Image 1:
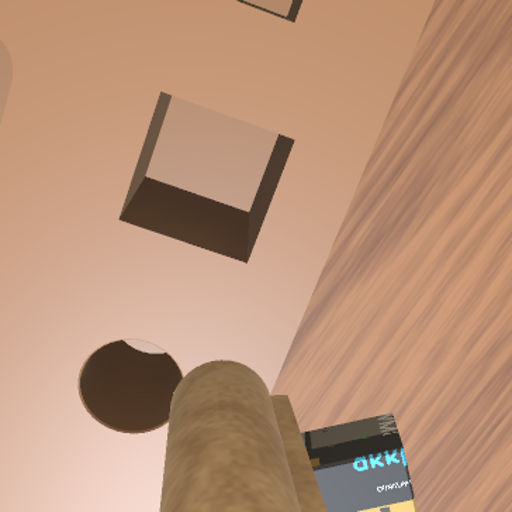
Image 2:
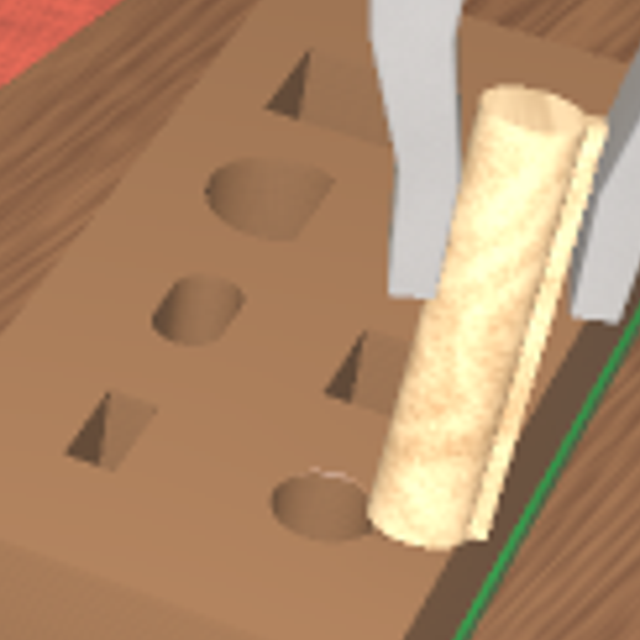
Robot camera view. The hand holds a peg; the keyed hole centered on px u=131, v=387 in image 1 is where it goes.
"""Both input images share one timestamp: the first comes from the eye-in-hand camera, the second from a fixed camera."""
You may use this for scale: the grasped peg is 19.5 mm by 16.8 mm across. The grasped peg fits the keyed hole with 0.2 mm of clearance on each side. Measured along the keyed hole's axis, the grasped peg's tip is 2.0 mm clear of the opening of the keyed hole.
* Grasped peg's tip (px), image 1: x=221, y=409
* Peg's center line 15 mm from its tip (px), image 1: x=224, y=453
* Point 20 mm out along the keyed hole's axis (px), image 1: x=105, y=469
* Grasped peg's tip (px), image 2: x=417, y=520
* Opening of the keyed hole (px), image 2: x=324, y=506
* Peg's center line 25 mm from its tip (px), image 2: x=455, y=388
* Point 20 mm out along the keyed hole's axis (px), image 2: x=341, y=413
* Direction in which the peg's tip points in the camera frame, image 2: [-0.14, 0.87, 0.48]
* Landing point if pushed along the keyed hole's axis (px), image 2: x=415, y=529
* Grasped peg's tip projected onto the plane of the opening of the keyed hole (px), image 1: x=221, y=402
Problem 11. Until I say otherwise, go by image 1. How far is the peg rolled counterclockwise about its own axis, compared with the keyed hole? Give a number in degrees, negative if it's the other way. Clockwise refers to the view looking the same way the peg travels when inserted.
19
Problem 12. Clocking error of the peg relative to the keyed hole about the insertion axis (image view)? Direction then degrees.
CCW 19 deg
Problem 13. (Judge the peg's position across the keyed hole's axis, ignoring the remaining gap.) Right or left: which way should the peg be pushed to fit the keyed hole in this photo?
It should be pushed to the left.
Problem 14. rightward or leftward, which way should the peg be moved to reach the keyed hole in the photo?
leftward
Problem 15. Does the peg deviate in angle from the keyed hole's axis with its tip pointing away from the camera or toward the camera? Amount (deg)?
12° away
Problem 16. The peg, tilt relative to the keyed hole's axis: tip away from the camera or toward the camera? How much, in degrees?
12° away
